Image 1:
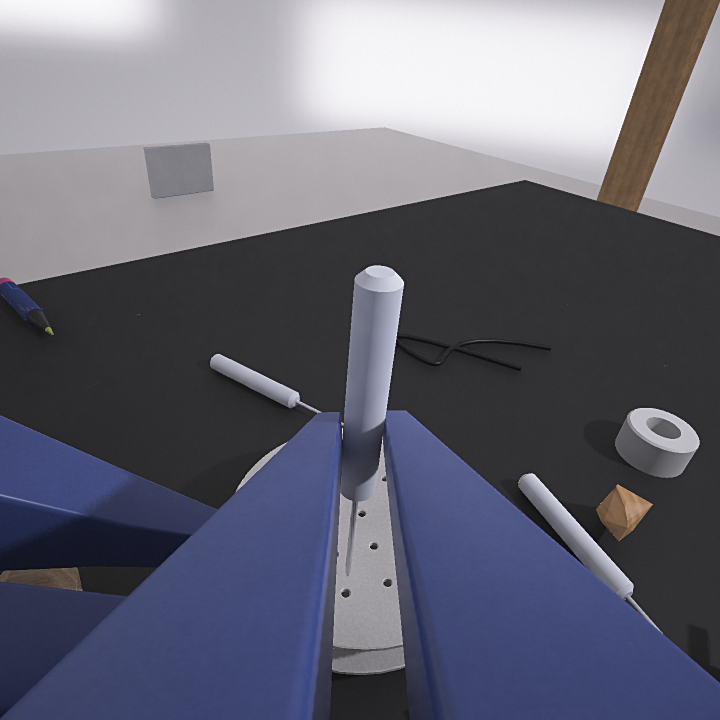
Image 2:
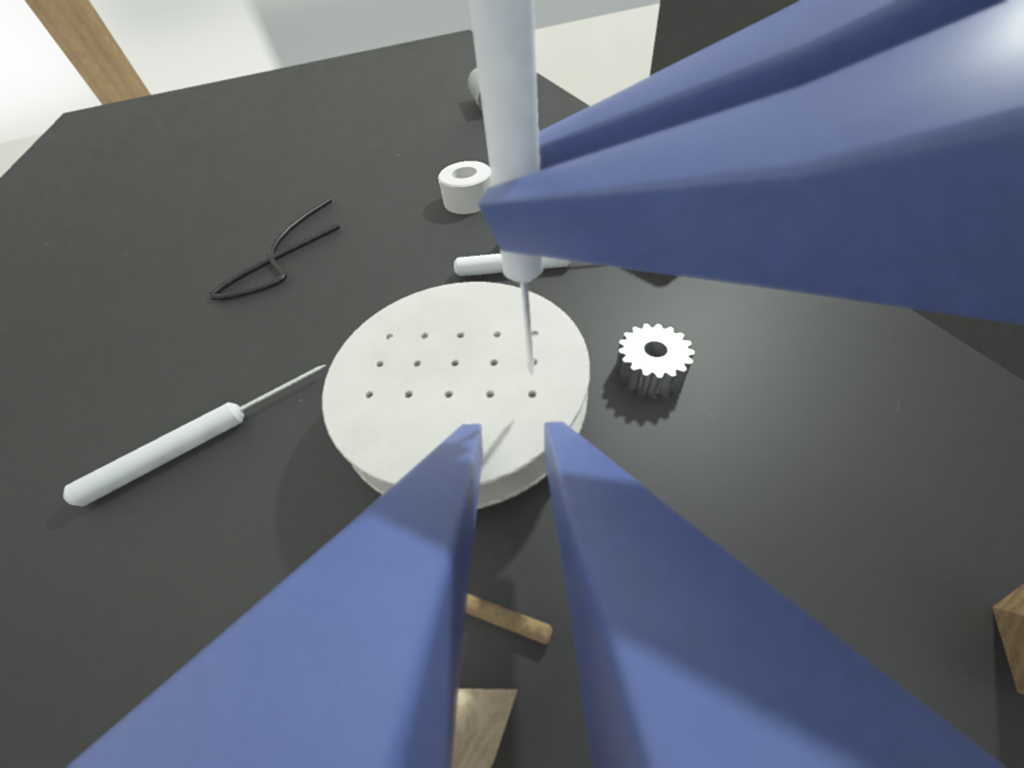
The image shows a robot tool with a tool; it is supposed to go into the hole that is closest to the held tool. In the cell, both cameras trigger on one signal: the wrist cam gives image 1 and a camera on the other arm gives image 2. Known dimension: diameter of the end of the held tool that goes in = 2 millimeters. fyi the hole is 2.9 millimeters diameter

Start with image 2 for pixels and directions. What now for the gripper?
It's lined up and straight, so slide it straight in.
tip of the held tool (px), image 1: (347, 576)
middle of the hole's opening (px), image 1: (345, 592)
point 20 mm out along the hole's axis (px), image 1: (349, 555)
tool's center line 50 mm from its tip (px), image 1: (359, 463)
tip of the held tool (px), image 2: (531, 375)
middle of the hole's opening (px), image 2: (532, 393)
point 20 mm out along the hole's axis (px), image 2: (528, 354)
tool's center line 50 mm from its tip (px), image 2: (520, 236)
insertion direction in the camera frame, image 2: [0.09, 0.62, 0.78]
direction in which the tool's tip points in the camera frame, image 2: [0.09, 0.62, 0.78]
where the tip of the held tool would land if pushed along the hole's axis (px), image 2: (533, 394)
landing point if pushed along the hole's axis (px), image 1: (345, 593)
